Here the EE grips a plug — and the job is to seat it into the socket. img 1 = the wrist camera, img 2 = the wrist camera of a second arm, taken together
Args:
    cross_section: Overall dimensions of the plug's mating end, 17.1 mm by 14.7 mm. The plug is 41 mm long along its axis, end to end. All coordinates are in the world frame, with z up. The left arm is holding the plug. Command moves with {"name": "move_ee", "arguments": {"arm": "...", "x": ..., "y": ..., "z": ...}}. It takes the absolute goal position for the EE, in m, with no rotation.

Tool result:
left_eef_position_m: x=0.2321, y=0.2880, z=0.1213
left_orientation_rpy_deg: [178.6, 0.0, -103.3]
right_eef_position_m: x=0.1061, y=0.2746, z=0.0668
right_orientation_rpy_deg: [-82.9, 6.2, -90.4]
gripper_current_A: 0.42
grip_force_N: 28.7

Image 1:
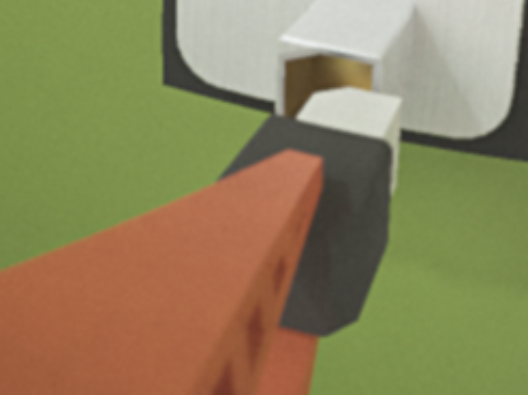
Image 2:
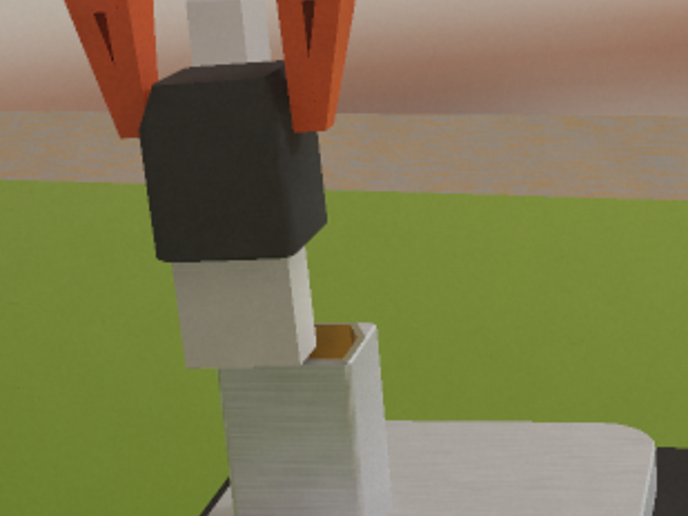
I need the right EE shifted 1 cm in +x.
{"name": "move_ee", "arguments": {"arm": "right", "x": 0.1161, "y": 0.2746, "z": 0.0668}}
